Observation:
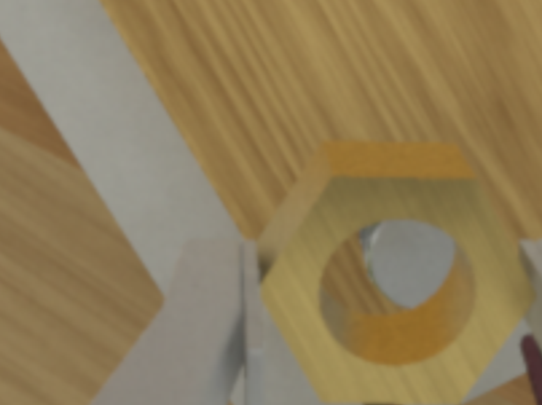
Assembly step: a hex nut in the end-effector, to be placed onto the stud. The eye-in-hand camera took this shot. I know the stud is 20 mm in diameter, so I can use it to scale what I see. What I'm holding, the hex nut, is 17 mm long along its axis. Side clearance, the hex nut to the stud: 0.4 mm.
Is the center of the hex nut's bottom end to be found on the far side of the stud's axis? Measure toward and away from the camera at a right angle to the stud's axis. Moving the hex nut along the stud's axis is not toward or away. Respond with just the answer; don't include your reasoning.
No
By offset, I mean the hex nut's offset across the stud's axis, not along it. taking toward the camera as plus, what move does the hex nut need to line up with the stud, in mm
-15 mm
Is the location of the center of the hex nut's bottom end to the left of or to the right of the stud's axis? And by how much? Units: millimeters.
Left, 6 mm
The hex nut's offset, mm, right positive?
-6 mm
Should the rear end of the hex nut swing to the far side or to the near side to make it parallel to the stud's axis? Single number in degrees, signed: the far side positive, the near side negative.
-1
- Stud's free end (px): x=425, y=258
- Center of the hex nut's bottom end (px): x=382, y=248
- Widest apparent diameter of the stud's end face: 110 px
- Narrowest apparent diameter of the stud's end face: 101 px
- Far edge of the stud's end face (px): x=440, y=306
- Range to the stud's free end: 22.5 cm
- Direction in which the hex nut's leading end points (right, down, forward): [0.00, -0.30, 0.95]
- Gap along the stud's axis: 28 mm
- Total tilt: 1°
